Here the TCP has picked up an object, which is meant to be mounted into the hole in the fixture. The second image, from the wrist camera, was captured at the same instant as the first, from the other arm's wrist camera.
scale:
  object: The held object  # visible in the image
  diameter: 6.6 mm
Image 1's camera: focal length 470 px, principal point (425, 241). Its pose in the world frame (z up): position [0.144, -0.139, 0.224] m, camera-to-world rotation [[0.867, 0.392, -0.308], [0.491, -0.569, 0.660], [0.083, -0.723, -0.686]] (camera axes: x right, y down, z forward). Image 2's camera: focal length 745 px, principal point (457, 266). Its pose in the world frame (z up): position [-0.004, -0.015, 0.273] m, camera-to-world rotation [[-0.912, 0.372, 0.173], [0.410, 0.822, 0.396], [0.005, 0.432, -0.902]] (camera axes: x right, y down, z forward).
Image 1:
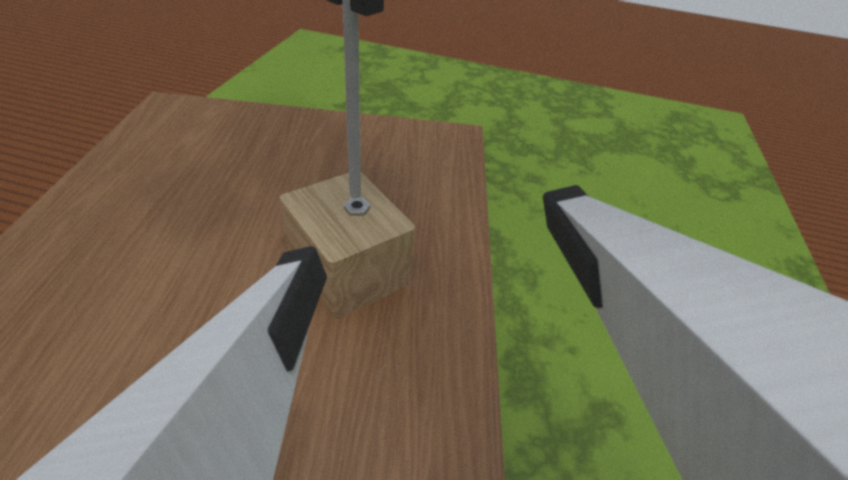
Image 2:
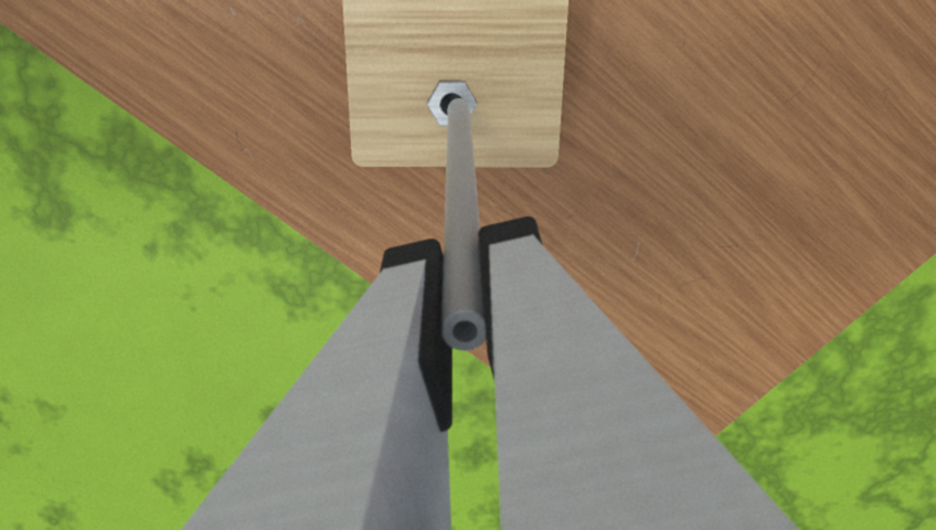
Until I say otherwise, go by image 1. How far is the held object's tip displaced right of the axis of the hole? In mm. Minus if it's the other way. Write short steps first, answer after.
Leading end at (355, 194), hole at (357, 204)
Gap along the axis ≈ 5.6 mm
Pushed straight in, it lands at (355, 202)
Its miss has a component of 1.7 px left
Scale that way ≈ 1.75 px/mm
Offset = 1.7 / 1.75 = 1.0 mm
So: -1.0
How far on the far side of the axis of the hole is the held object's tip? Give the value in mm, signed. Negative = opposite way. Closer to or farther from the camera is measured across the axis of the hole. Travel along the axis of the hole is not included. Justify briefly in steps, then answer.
Image 1: leading end at (355, 194), hole at (357, 204)
Image 2: leading end at (458, 109), hole at (451, 104)
Let g be the gap along the axis, d the offset away from image 1's camera, and s the offset to the right in image 1
s ≈ -1.0 mm
In image 1 it looks 5.5 mm out along the axis: 0.77 g + 0.63 d = 5.5
In image 2 it looks 2.1 mm across the axis (right is positive): 0.88 d - 0.48 s = 2.1
Solving: g = 5.6 mm, d = 1.8 mm
So: 1.8
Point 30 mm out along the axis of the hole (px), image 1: (356, 160)
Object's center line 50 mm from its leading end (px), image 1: (353, 115)
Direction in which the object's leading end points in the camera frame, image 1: [-0.08, 0.72, 0.69]
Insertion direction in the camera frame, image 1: [-0.08, 0.72, 0.69]
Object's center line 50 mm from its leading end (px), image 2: (460, 161)
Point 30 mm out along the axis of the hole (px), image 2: (451, 131)
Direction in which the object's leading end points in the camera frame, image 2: [-0.01, -0.43, 0.90]
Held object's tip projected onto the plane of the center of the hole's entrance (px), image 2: (458, 105)
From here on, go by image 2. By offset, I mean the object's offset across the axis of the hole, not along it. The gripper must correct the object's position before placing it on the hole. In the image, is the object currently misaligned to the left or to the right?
To the right
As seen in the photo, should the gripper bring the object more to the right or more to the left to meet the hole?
It should bring it more to the left.
